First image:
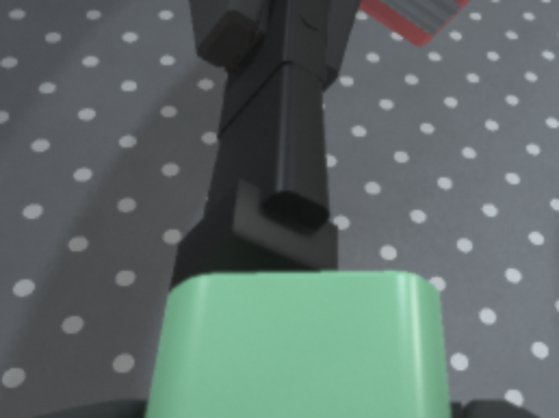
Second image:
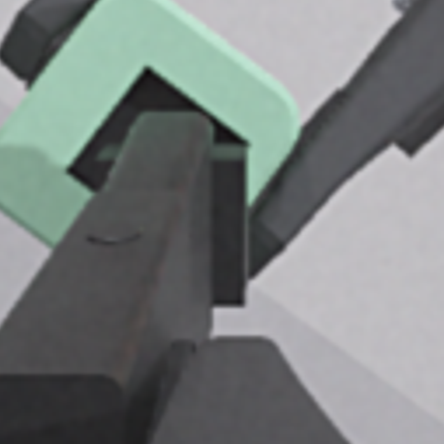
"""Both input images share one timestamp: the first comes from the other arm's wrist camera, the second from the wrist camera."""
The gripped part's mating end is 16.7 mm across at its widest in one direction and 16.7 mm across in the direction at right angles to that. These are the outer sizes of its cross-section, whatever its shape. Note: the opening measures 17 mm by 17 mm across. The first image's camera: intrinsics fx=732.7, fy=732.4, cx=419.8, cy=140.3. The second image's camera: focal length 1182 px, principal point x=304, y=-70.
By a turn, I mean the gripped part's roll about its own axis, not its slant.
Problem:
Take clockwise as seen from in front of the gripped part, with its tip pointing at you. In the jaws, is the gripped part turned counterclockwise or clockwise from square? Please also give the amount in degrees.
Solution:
0°
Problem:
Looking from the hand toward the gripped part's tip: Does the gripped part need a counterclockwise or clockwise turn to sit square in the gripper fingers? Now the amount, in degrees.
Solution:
0°
